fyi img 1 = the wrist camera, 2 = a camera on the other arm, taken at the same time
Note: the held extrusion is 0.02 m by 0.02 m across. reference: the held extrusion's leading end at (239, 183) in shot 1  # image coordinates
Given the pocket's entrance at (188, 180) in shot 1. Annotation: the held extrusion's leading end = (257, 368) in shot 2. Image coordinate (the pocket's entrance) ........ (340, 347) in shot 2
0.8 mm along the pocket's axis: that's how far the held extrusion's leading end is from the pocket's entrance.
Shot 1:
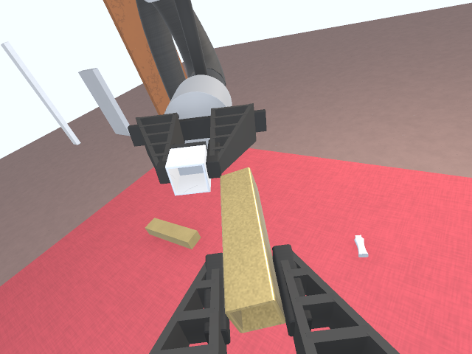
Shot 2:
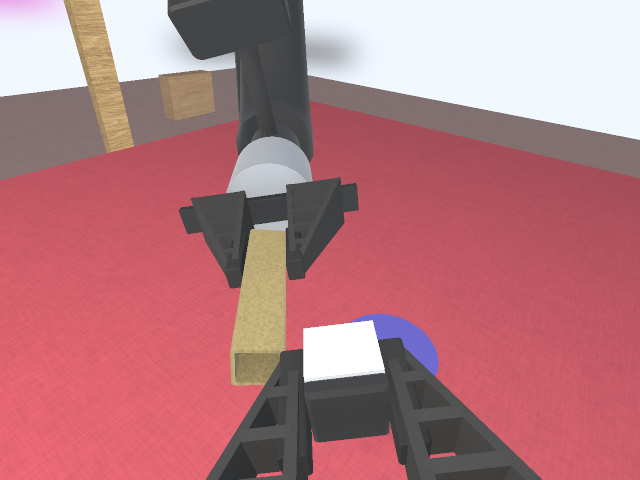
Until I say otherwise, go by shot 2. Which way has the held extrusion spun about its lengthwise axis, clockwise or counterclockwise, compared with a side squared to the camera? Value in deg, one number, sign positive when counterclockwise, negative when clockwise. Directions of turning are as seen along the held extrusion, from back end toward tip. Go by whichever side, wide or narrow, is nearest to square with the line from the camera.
-2
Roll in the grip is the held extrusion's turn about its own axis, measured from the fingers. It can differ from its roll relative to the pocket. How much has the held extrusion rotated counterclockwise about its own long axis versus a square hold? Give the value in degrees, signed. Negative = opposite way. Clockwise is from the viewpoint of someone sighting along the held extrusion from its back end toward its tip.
13
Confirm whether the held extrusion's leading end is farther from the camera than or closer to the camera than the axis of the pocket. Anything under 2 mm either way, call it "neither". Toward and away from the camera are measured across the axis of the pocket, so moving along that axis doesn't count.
farther
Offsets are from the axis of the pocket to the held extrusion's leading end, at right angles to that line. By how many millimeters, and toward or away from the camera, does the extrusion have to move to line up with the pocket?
11 mm toward the camera.
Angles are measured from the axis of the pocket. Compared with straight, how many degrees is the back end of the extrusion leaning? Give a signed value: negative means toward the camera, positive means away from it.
-2°
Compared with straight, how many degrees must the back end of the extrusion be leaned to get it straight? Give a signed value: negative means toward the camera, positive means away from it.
+2°
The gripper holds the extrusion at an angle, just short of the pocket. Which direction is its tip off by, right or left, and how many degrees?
Right, 2 degrees
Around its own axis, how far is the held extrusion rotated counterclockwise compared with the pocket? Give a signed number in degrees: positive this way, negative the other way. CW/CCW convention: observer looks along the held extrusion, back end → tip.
13
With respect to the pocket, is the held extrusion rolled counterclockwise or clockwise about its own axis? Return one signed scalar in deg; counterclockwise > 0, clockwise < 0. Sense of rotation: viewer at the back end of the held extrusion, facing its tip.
13
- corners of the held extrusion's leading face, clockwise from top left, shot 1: (219, 176), (249, 166), (258, 189), (230, 198)
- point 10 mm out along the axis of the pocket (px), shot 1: (187, 190)
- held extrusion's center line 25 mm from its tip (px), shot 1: (242, 210)
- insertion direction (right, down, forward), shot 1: [-0.04, -0.63, 0.78]
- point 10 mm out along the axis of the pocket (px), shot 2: (338, 328)
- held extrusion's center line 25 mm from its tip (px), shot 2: (261, 320)
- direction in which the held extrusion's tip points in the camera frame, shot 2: [0.08, 0.53, -0.84]
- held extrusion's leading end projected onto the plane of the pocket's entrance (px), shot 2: (257, 370)
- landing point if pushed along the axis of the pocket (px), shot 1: (239, 182)
